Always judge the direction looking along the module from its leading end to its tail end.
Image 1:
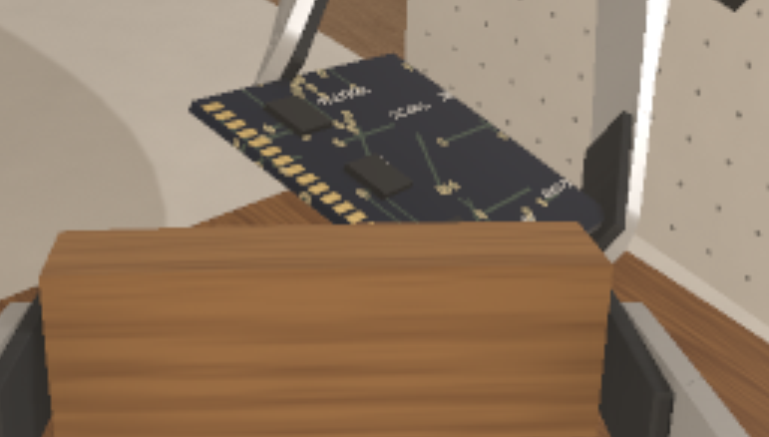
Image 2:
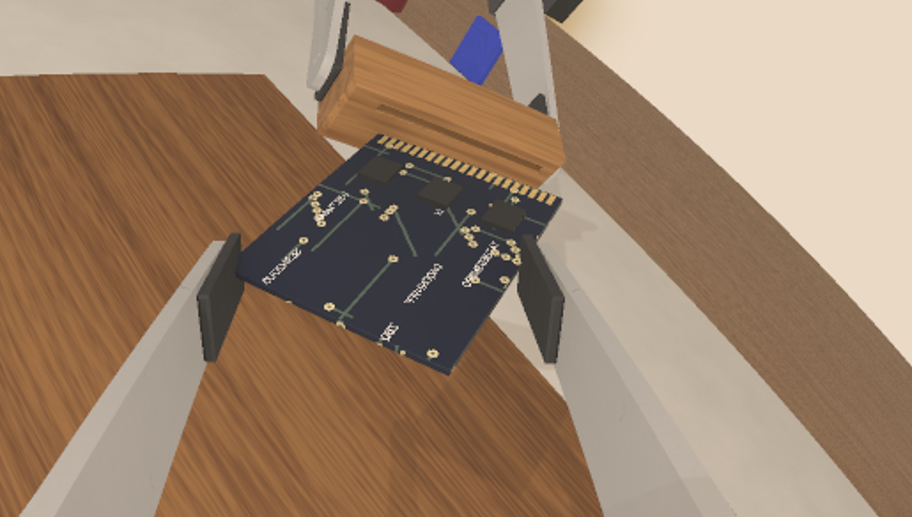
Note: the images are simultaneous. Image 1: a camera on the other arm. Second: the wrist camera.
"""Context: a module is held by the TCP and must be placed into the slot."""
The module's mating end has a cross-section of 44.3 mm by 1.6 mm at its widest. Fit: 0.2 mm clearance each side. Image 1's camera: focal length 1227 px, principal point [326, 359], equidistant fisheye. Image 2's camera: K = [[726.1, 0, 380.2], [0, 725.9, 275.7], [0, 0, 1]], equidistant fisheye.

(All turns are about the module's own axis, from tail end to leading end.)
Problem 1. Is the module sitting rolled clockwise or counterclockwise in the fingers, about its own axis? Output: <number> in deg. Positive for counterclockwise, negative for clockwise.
3

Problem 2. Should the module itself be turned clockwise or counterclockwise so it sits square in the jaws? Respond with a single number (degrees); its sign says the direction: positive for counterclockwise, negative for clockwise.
-3

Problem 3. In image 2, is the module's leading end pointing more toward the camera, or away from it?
away
